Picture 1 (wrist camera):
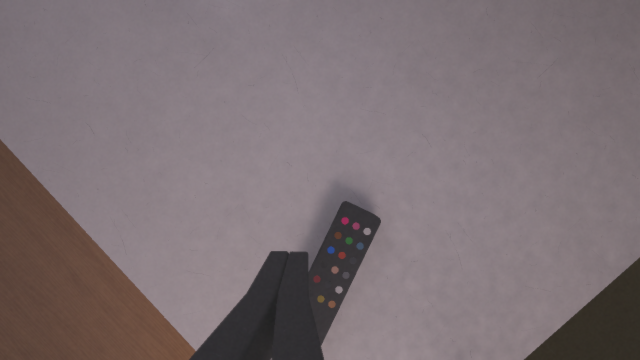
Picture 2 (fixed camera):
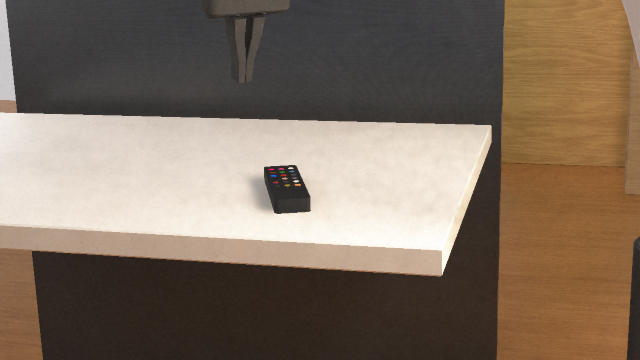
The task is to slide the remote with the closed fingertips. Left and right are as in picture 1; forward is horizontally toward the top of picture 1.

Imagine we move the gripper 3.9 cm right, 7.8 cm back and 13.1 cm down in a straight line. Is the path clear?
No.
